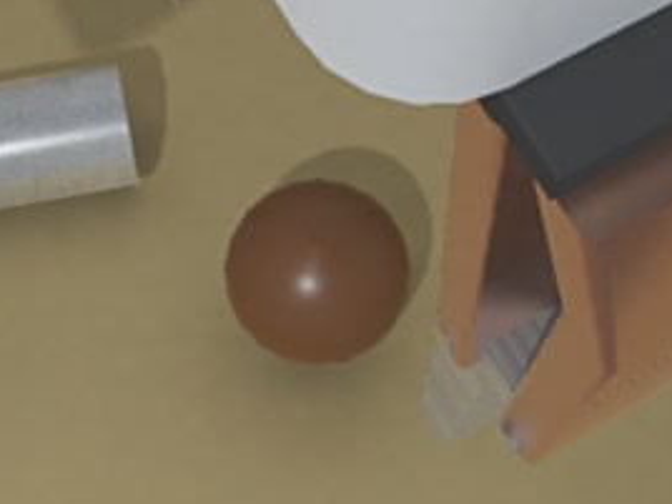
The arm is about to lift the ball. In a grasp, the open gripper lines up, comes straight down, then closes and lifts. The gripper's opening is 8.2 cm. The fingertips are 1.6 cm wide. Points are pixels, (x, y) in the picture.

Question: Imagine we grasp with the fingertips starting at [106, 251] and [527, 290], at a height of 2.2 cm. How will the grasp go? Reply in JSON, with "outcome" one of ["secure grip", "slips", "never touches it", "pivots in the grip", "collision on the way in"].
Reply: {"outcome": "secure grip"}
